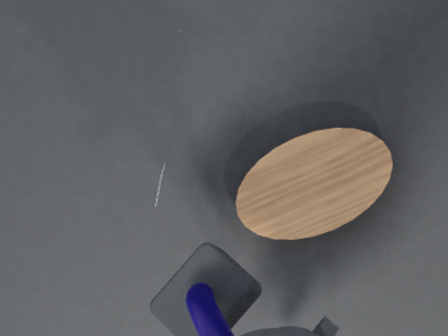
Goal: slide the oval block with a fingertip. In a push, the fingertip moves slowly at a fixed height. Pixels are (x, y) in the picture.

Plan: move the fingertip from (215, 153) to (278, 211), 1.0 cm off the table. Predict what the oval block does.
It slides, and turns counterclockwise by about 20° (seen from above).
